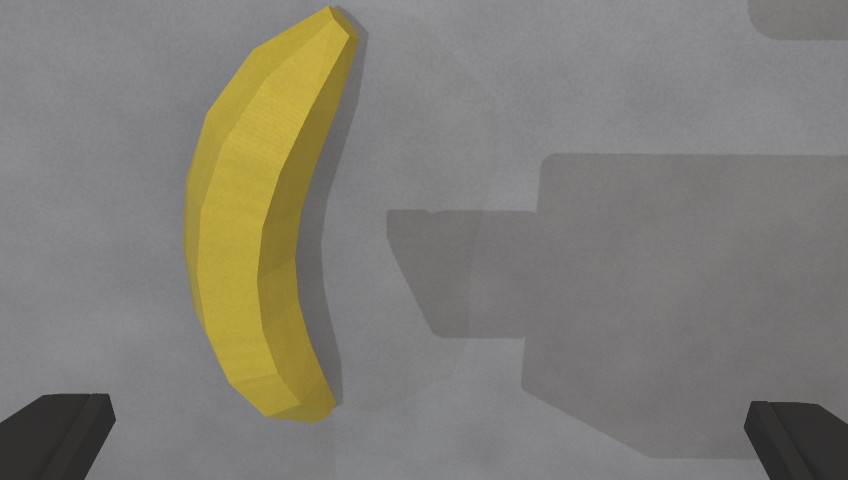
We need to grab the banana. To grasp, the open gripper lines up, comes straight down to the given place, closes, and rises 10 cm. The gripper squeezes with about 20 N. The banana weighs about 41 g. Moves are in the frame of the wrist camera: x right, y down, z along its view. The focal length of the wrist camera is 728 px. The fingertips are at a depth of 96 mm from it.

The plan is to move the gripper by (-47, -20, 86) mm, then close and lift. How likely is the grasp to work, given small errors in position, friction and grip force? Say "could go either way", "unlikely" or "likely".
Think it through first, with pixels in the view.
Open fingertips: (70, 246) and (403, 249)
Their height above the table: 9 mm
Way in: clear.
The fingers overlap it by 15 mm from their tips.
Width at the pads: 27 mm
Once gripped, the pads press on it about 5° from head-on.
Weight: about 41 g
Center of mass: (260, 252), 5 mm horizontally from the middle of where it's gripped
The pads can hold that.
Answer: likely

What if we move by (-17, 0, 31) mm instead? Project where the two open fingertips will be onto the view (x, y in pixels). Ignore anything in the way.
(95, 364) and (570, 369)

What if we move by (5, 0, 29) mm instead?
(215, 365) and (699, 370)

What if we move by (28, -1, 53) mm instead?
(361, 342) and (767, 347)

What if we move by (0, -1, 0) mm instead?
(114, 400) and (745, 408)
